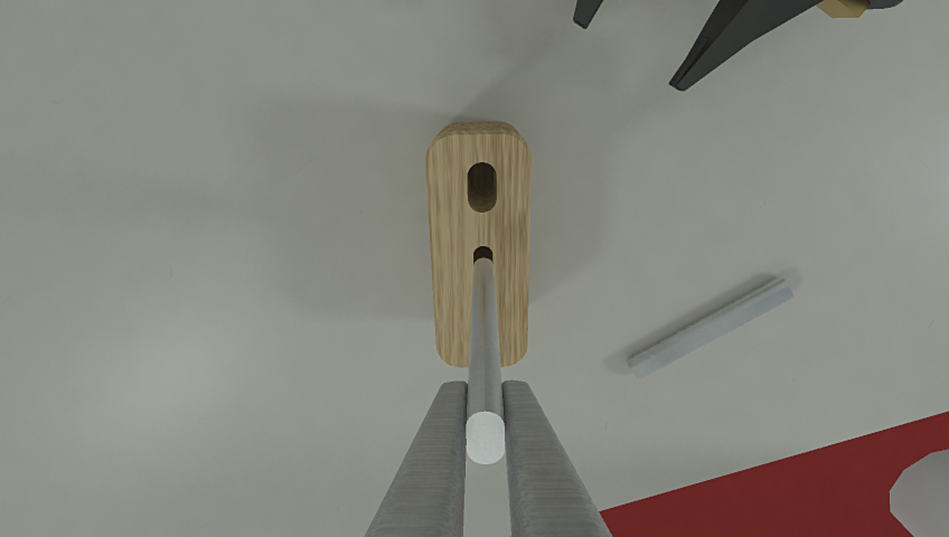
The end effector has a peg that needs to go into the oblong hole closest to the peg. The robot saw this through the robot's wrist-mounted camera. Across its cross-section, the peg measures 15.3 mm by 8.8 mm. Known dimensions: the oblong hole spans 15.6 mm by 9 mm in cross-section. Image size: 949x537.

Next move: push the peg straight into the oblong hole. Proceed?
Yes. It's lined up and straight, so slide it straight in.
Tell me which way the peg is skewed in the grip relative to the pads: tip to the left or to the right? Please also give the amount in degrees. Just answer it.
right, 0.2°
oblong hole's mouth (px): x=483, y=262
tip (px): x=483, y=274
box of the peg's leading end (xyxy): [473, 258, 494, 291]
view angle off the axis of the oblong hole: 20.8°
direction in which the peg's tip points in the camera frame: [0.01, -0.37, 0.93]
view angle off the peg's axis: 22.5°
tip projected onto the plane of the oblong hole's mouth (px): x=483, y=262
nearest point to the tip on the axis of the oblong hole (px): x=483, y=274
